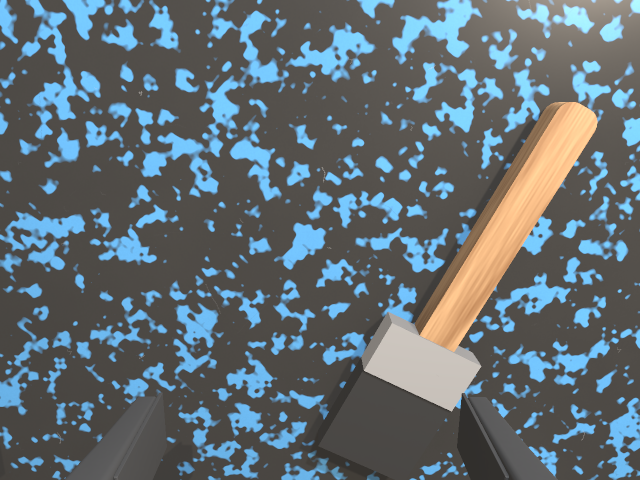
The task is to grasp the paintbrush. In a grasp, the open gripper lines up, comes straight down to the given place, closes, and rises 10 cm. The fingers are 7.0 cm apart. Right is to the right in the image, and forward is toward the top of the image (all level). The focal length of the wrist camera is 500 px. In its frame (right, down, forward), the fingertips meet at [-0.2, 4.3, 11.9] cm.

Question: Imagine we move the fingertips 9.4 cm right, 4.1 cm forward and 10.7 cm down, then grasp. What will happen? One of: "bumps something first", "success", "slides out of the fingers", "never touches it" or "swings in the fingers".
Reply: success
